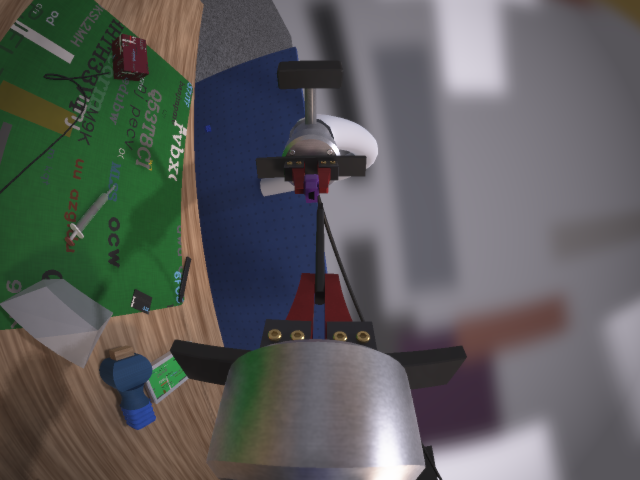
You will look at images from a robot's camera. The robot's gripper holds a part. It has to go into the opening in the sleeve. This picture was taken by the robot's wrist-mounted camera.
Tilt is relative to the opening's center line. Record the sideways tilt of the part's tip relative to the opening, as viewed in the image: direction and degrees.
Right, 2°
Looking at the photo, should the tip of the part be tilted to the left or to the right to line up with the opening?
To the left.
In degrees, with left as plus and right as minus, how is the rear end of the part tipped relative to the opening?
+2°
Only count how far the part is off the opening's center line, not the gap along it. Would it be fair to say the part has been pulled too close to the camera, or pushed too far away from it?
pushed
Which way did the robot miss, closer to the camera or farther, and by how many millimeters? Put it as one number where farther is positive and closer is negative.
+3 mm
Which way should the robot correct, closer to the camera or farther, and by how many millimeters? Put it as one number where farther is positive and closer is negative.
-3 mm
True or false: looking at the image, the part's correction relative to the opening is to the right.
False
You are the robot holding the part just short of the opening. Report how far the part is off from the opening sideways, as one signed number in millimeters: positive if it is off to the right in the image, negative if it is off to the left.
+6 mm
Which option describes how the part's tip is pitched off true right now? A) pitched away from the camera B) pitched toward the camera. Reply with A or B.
B
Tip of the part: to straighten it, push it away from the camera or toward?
Away
